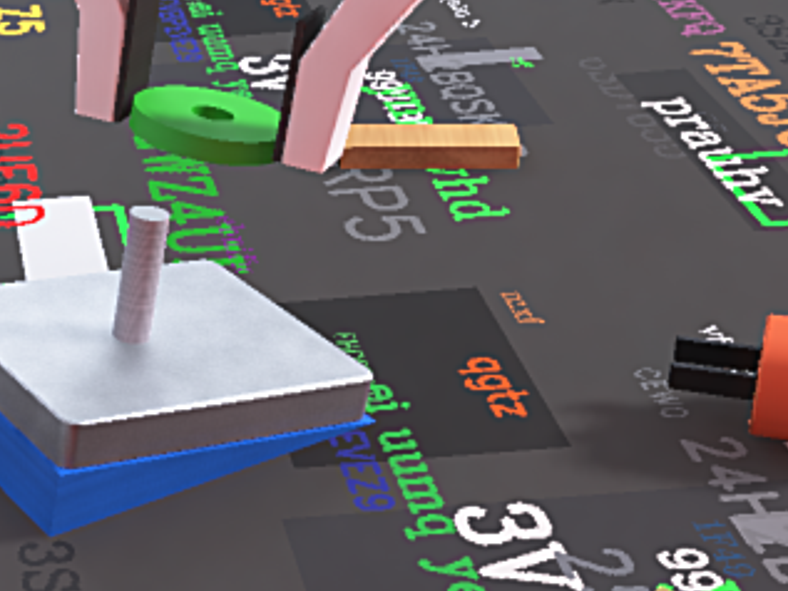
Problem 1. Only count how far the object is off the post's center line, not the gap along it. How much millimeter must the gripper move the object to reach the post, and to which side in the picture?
10.2 mm to the left
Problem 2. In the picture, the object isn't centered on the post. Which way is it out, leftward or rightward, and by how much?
Rightward, 10.2 mm
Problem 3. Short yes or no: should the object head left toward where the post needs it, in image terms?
Yes
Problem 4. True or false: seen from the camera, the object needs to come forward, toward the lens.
False
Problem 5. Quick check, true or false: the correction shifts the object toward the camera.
False
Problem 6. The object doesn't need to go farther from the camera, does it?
Yes, it does.
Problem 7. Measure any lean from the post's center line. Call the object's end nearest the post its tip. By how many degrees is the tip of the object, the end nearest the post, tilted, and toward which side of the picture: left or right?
3° to the left
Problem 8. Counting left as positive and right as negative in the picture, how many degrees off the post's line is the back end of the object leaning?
-3°
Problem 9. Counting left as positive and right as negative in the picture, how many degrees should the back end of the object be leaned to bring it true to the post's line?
3°
